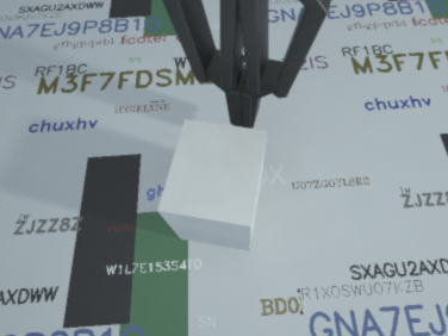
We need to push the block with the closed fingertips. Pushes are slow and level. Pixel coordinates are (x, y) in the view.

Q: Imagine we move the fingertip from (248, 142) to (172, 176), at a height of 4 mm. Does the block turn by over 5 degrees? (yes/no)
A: yes
